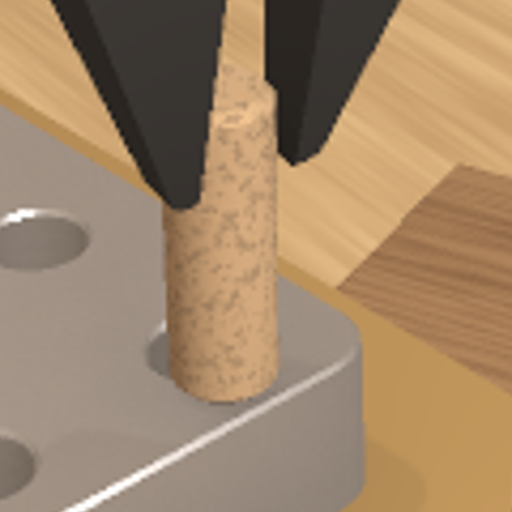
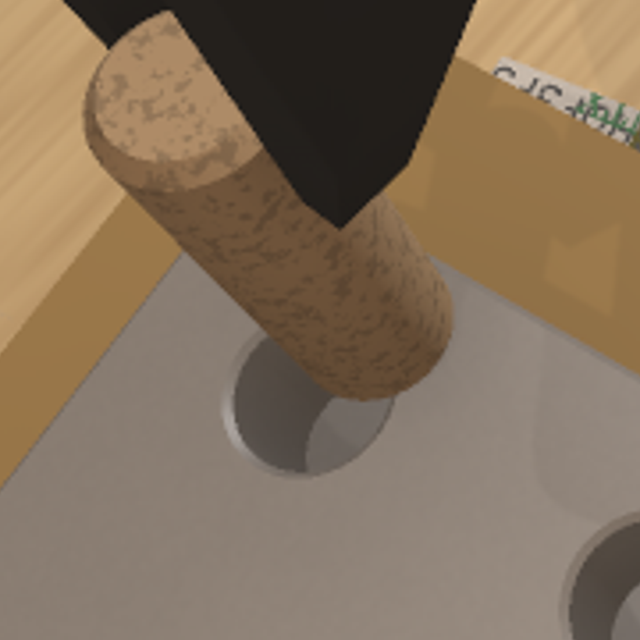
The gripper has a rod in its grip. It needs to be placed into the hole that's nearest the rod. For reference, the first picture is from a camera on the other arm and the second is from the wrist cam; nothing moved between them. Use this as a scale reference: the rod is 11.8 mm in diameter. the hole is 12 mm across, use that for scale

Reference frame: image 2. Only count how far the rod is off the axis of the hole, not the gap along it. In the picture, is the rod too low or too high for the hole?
It's too high in the picture.
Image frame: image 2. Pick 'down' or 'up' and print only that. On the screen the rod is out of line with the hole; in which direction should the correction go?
down
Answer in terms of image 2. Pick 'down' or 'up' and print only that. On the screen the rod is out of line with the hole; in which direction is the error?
up
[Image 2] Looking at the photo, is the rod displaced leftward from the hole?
No
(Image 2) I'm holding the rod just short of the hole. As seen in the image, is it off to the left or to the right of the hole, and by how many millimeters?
To the right, 5.0 mm
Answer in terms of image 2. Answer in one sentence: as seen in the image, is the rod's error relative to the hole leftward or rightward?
Its error is rightward.
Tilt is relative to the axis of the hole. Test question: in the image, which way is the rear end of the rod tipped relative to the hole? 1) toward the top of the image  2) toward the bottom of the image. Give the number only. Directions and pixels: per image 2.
1
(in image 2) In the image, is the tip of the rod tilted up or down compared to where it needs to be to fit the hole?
down
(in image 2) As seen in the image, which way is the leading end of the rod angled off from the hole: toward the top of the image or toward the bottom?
bottom
